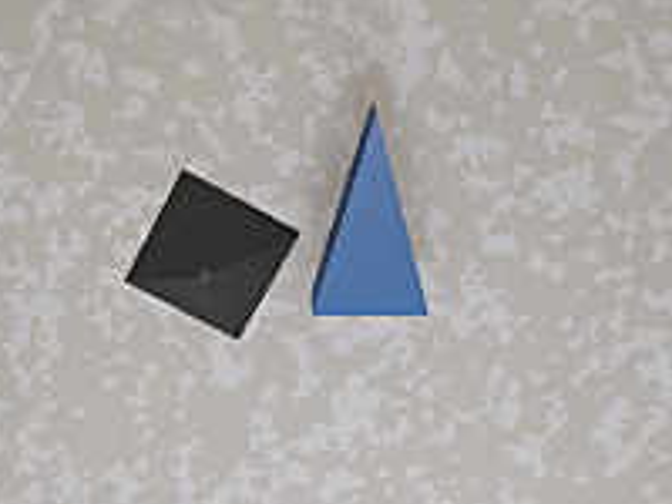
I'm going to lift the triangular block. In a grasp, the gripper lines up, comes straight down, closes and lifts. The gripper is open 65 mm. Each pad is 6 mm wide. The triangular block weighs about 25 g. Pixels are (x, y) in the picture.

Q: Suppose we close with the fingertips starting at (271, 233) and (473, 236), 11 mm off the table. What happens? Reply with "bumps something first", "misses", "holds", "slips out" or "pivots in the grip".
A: holds
